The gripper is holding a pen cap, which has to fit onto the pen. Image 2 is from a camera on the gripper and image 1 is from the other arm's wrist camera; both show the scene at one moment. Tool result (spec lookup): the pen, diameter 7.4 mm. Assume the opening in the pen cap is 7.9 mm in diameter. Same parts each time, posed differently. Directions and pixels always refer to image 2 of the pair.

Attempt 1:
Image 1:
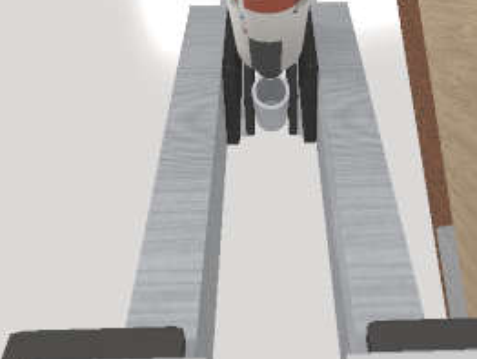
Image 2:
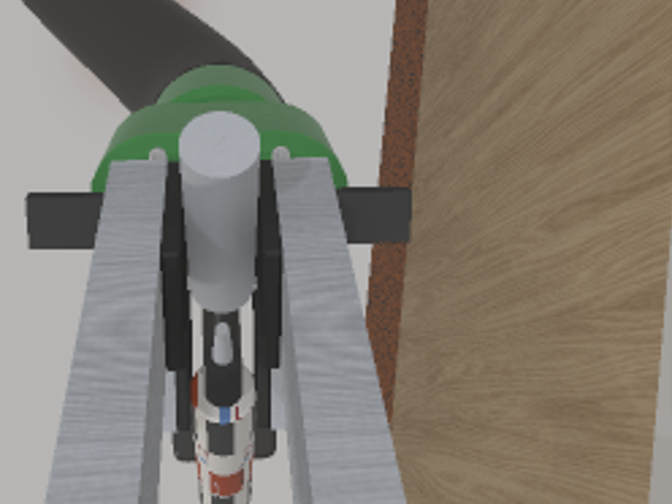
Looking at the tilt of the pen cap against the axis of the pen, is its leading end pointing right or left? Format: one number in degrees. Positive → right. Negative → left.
0
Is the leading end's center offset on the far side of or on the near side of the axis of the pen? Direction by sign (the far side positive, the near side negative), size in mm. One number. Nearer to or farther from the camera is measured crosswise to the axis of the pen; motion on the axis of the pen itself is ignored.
0.0
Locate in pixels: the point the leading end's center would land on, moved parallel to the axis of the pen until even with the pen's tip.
[222, 328]
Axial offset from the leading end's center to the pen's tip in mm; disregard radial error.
16.1 mm

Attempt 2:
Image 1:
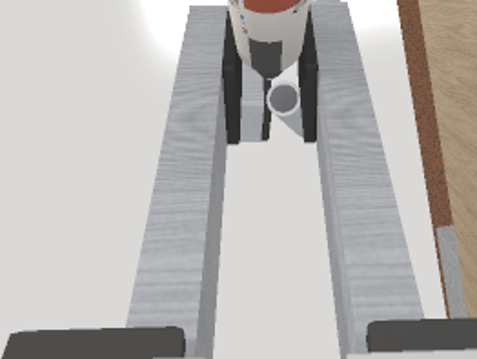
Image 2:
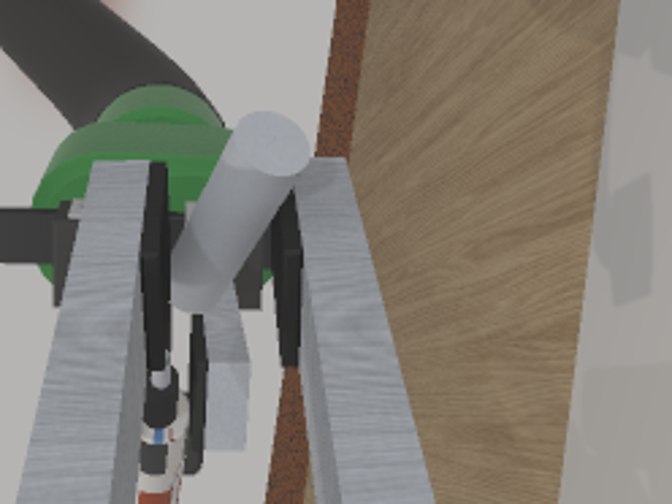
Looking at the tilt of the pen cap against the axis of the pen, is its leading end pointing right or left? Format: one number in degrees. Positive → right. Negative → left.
-12
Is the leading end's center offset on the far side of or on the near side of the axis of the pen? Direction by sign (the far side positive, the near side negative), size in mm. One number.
+0.4
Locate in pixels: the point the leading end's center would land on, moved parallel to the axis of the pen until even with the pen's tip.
[183, 353]
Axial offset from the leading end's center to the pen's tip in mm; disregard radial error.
25.5 mm

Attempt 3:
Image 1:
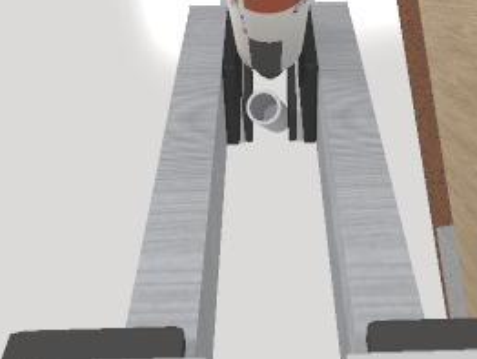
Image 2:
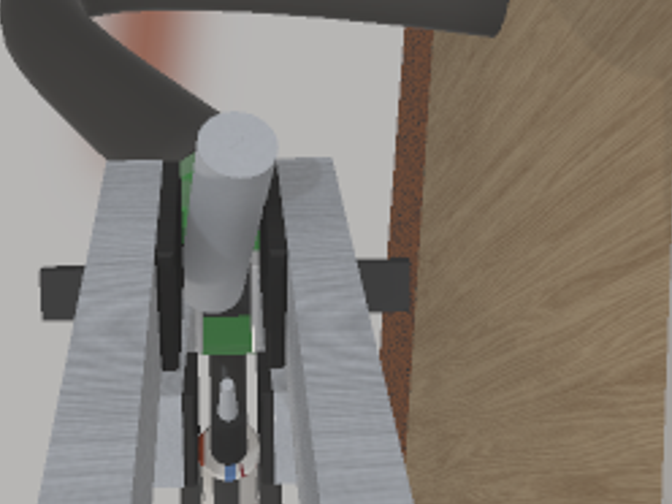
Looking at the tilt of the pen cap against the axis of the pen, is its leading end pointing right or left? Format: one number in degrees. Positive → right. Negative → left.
-6
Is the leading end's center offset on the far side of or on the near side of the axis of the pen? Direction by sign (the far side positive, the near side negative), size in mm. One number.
+1.5
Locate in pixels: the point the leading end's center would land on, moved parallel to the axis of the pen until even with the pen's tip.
[215, 377]
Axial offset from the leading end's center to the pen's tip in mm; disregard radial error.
30.4 mm

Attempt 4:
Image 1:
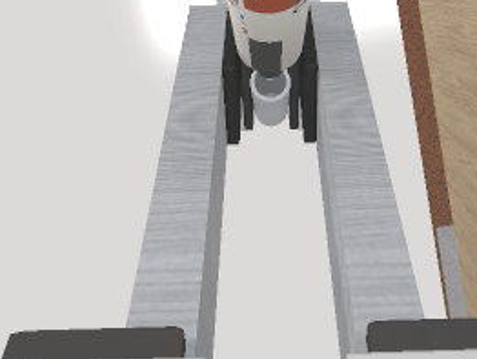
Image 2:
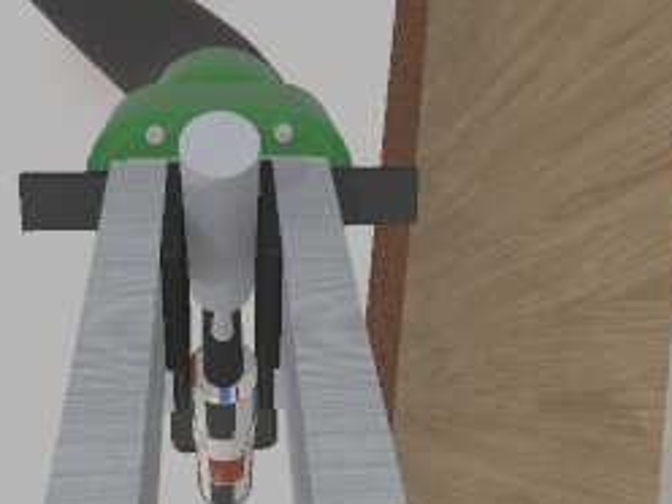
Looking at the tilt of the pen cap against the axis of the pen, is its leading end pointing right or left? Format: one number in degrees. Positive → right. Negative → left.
0
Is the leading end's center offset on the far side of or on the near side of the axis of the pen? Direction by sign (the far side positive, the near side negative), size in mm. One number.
0.0
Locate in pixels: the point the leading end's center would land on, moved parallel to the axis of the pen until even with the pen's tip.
[222, 301]
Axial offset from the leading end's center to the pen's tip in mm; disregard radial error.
5.8 mm

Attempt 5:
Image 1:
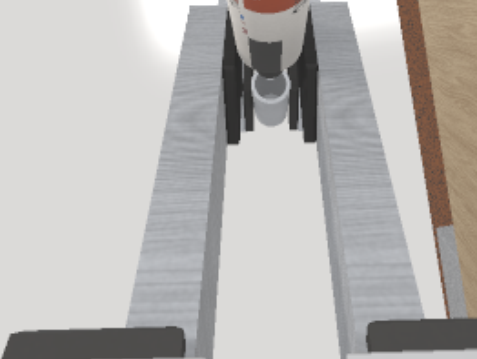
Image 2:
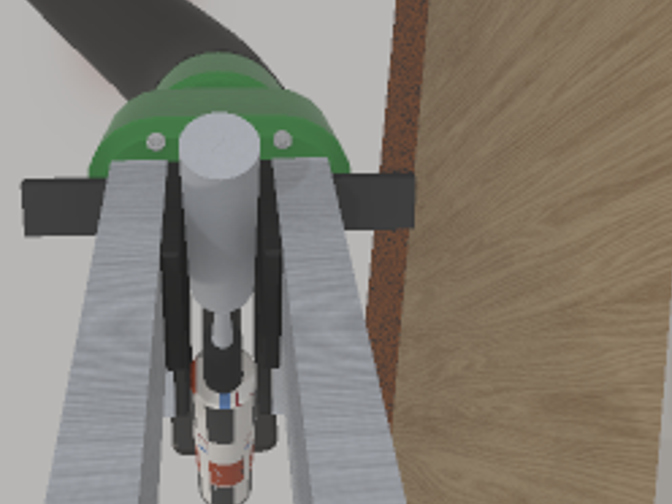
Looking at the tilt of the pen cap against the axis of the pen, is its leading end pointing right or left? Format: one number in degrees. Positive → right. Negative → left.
0
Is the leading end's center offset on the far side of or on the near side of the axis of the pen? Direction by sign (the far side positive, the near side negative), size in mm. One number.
-0.2
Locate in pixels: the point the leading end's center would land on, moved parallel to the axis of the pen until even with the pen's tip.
[222, 310]
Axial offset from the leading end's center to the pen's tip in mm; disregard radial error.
9.2 mm
